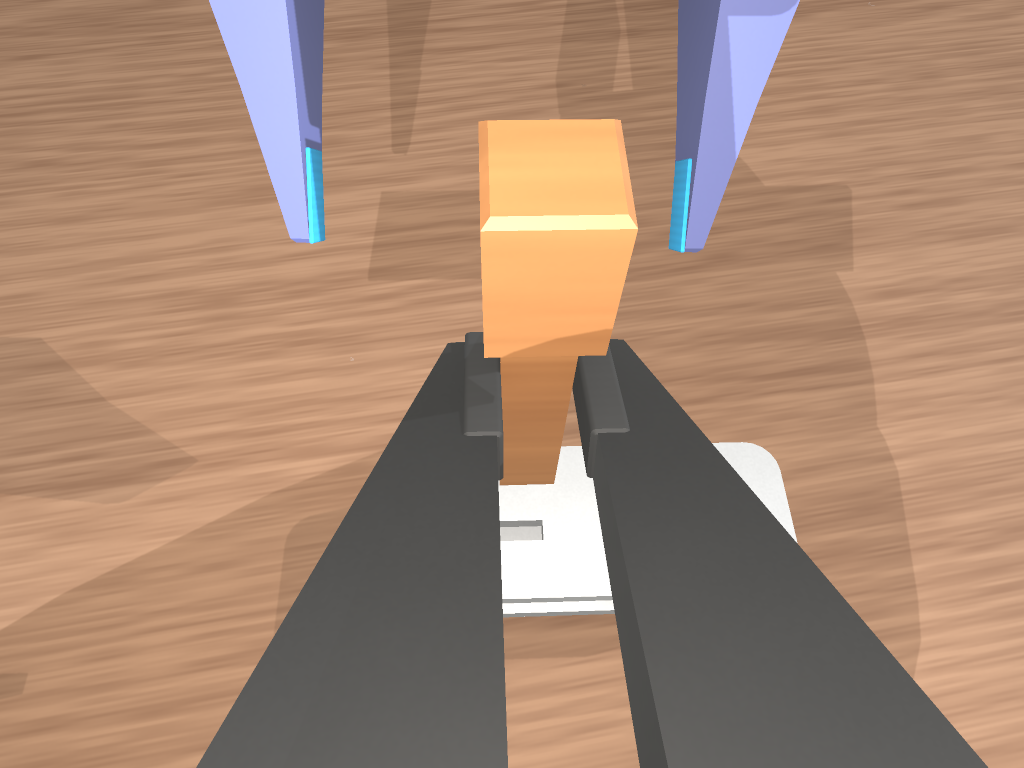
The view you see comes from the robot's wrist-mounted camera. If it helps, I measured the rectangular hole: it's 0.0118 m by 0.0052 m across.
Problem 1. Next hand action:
It's lined up and straight, so push it straight in.
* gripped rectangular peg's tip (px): [526, 474]
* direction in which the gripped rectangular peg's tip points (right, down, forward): [-0.02, 0.49, 0.87]
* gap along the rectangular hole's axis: 37.9 mm
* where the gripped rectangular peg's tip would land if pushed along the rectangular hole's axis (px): [520, 530]
